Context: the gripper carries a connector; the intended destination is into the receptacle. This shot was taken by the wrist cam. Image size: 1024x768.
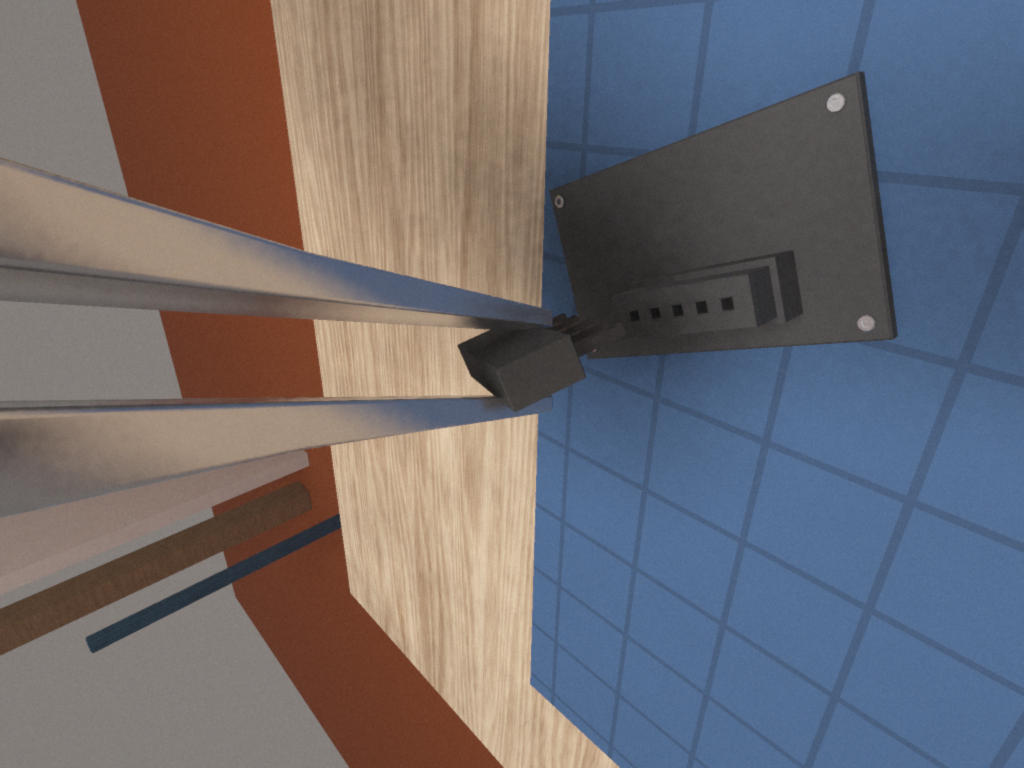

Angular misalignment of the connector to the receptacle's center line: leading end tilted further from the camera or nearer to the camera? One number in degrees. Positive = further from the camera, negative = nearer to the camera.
-28

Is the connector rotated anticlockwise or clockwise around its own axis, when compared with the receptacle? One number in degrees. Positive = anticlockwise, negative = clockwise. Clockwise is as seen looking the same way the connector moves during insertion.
-1

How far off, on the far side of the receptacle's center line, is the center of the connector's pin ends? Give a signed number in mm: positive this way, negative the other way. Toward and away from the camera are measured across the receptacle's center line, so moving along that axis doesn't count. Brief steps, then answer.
Leading end at (590, 322), receptacle at (676, 310)
Gap along the axis ≈ 51.8 mm
Pushed straight in, it lands at (710, 277)
Its miss has a component of 43.1 px nearer to the camera
Scale that way ≈ 3.07 px/mm
Offset = 43.1 / 3.07 = 14.0 mm
So: -14.0

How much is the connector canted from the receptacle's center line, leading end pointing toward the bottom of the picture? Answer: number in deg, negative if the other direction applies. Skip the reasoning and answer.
-4

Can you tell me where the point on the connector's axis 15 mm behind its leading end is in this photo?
(531, 350)

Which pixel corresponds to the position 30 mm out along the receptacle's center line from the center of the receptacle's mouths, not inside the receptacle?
(614, 337)

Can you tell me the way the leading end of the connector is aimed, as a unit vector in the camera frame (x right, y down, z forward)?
[0.89, -0.43, 0.17]

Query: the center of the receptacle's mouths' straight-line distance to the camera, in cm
18.4 cm

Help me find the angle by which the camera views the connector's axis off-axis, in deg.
71

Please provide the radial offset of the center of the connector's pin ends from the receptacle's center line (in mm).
15.0
